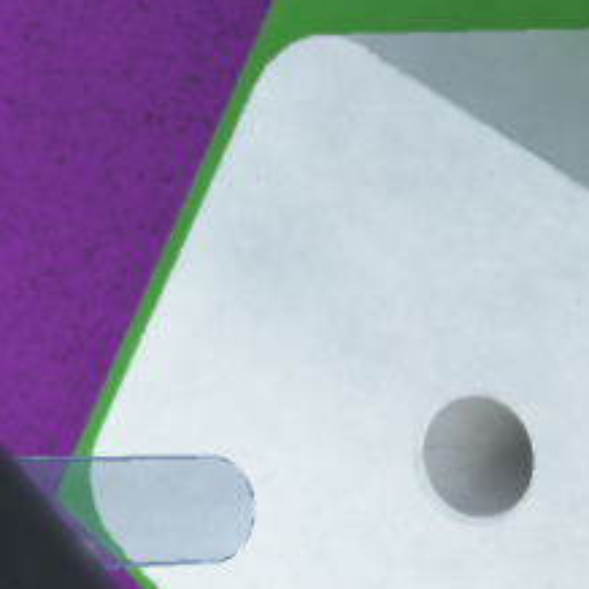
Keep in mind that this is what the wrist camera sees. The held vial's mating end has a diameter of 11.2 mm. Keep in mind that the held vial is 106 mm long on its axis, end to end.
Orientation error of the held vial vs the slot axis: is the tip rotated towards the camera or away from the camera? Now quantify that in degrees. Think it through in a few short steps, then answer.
Tip at (218, 509)
10 mm back along its center line: (145, 511)
If it were straight, that would be at (148, 523)
The difference has a component of 1.1 px away from the camera
At about 7.14 px/mm, that's 1.1 / 7.14 = 0.2 mm
Its tail end leans asin(0.2 / 10) = 1° that way, so its tip points towards the camera
Answer: 1° towards
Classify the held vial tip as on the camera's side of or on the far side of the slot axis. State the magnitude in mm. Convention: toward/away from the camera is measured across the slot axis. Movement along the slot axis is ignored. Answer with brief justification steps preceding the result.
Tip at (218, 509), slot at (471, 457)
Gap along the axis ≈ 40.8 mm
Pushed straight in, it lands at (471, 457)
Its miss has a component of 0.0 px towards the camera
Scale that way ≈ 7.7 px/mm
Offset = 0.0 / 7.7 = 0.0 mm
Answer: 0.0 mm
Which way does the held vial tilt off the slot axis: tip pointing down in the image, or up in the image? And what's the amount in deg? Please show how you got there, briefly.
Tip at (218, 509)
10 mm back along its center line: (145, 511)
If it were straight, that would be at (148, 523)
The difference has a component of 12.4 px up in the image
At about 9.92 px/mm, that's 12.4 / 9.92 = 1.2 mm
Its tail end leans asin(1.2 / 10) = 7° that way, so its tip points down in the image
Answer: 7° down
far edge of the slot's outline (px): (419, 468)
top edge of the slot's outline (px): (457, 397)
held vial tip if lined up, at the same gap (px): (218, 509)
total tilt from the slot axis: 7°
